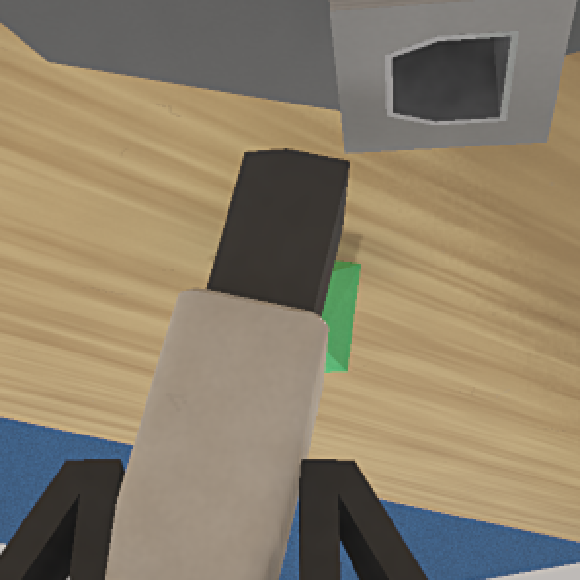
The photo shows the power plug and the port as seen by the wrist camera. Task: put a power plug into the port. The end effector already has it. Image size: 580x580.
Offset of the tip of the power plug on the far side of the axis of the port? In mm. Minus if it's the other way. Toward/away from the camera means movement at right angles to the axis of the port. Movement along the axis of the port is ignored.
4.1
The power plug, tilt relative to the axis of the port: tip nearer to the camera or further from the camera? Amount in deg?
3 degrees further
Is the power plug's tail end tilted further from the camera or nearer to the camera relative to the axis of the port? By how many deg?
3 degrees nearer
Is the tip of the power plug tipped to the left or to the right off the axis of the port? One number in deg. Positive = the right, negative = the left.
13
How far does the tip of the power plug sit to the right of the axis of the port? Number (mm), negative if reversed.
-14.4
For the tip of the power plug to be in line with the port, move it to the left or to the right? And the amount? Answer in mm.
14.4 mm right
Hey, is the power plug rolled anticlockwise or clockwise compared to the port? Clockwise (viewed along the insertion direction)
Clockwise
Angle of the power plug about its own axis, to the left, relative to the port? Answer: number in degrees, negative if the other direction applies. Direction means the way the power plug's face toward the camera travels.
-6
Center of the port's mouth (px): [448, 82]
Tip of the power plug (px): [296, 184]
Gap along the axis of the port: 7.6 mm
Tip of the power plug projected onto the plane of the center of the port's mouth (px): [295, 115]
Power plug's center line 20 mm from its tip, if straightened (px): [297, 384]
